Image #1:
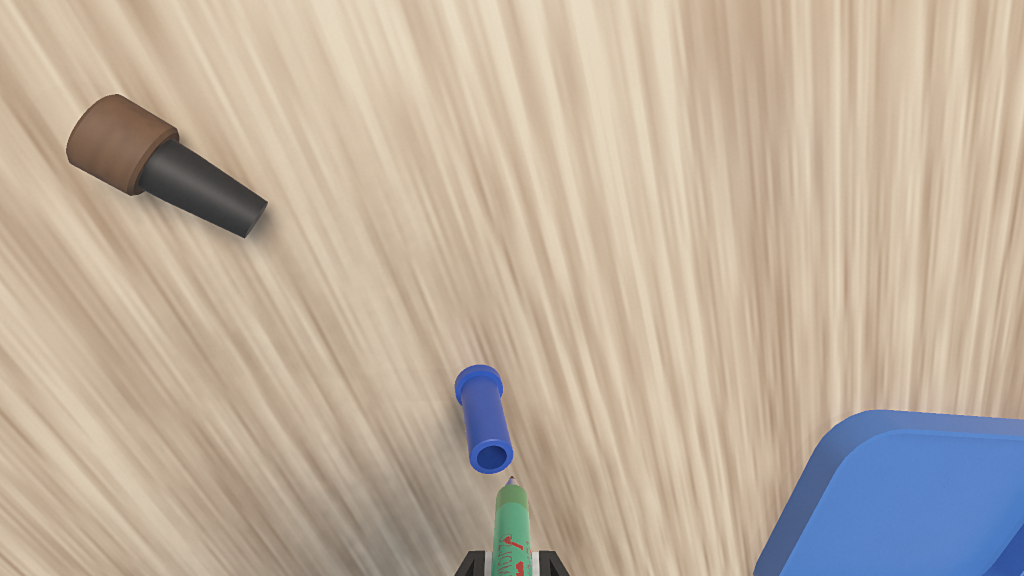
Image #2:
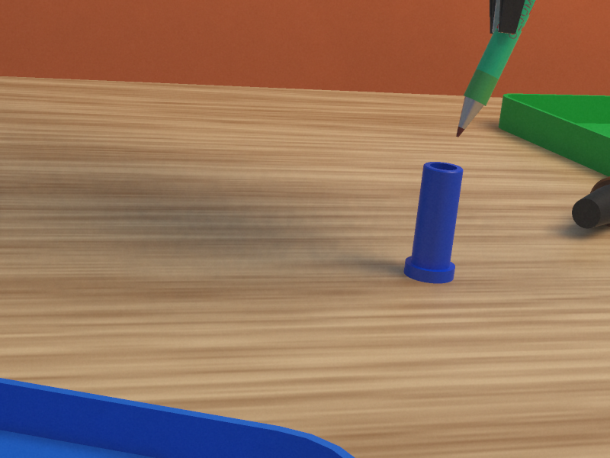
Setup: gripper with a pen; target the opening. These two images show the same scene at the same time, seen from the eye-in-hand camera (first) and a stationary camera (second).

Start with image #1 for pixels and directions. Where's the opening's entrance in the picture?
(491, 457)

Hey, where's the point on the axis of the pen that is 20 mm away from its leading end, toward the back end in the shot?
(512, 511)

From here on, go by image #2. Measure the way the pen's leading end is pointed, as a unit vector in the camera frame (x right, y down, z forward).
[-0.42, 0.90, 0.11]

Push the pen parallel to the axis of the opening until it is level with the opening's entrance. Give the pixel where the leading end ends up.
(452, 170)

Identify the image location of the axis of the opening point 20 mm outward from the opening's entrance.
(451, 110)

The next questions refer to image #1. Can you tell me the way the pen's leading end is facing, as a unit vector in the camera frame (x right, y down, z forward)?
[0.00, -0.08, 1.00]

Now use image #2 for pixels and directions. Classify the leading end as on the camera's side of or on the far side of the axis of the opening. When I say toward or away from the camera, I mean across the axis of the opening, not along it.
Camera's side

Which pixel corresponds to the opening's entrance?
(443, 166)

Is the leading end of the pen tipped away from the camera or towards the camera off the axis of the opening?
Towards

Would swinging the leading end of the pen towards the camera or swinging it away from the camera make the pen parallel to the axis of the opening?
Away

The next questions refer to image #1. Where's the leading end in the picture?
(512, 477)

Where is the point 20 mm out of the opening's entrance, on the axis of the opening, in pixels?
(501, 507)

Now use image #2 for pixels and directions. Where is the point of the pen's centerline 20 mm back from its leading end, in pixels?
(482, 83)

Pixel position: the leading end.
(457, 136)

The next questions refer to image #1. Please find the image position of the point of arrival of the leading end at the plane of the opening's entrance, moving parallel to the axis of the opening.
(505, 449)
